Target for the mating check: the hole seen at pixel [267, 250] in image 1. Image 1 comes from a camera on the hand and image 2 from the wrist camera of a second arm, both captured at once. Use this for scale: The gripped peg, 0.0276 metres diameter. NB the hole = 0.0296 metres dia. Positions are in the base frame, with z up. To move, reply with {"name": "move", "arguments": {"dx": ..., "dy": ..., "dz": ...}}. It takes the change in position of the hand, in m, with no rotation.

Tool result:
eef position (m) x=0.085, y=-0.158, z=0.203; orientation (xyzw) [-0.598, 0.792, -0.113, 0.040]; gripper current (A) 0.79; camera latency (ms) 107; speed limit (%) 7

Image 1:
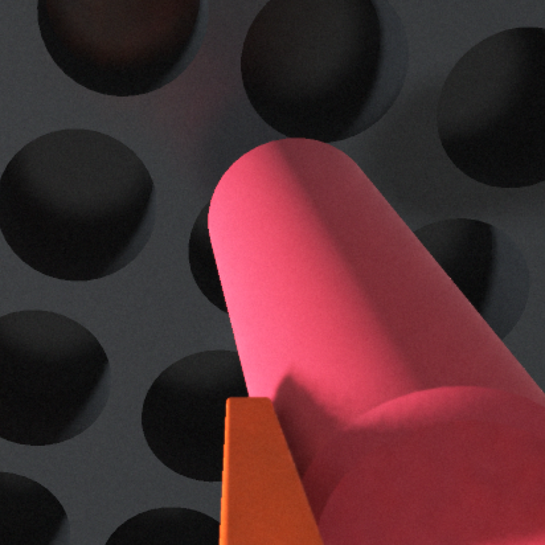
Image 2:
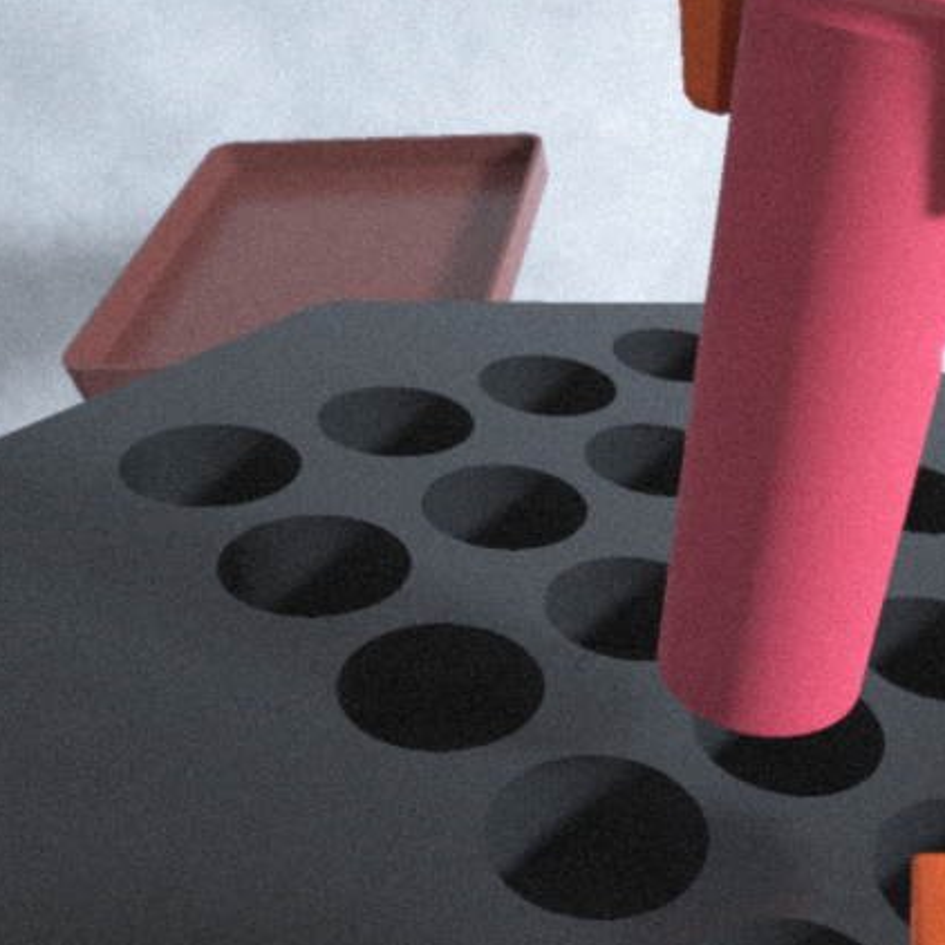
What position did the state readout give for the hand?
x=0.085, y=-0.158, z=0.203

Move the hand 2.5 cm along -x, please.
{"name": "move", "arguments": {"dx": -0.025, "dy": 0.000, "dz": 0.000}}
